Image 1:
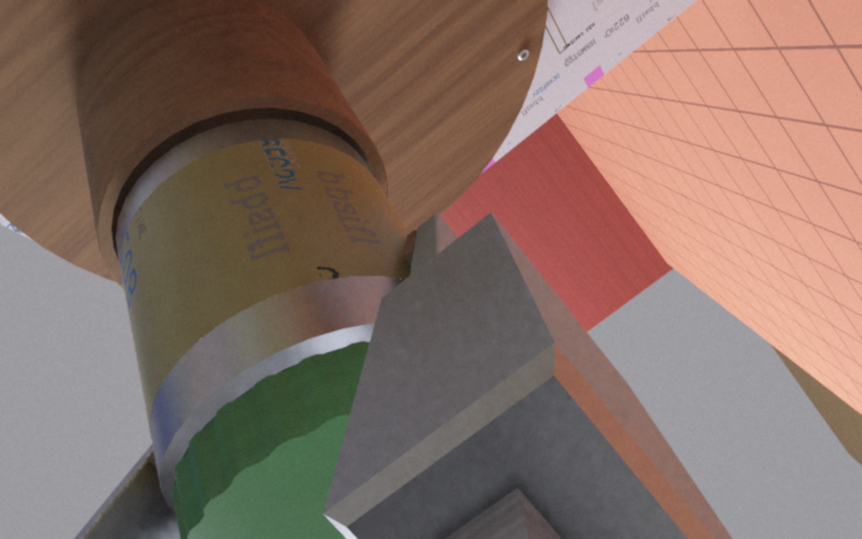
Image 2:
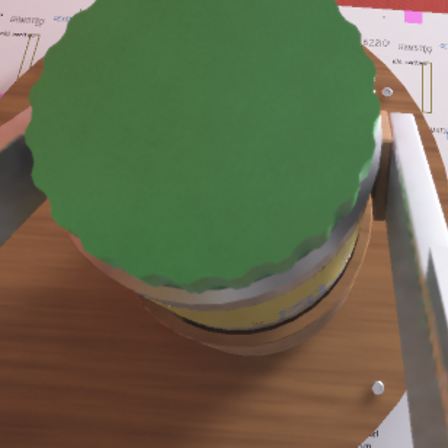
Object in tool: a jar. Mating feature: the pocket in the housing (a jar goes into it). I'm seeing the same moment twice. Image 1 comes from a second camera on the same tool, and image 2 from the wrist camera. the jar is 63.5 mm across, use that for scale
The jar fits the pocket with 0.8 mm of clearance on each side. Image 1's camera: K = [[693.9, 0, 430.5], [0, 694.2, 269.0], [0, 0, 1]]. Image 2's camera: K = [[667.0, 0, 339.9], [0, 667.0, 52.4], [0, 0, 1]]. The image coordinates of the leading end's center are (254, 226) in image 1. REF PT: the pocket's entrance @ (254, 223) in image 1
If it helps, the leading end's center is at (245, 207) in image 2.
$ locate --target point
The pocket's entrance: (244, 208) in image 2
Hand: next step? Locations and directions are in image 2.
It's lined up and straight, so guide it straight in.
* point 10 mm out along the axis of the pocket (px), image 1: (264, 249)
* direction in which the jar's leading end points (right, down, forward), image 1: [-0.40, -0.67, 0.63]
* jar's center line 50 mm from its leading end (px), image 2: (225, 151)
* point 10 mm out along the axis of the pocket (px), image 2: (241, 199)
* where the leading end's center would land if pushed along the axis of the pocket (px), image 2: (246, 207)
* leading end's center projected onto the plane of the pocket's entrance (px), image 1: (254, 224)
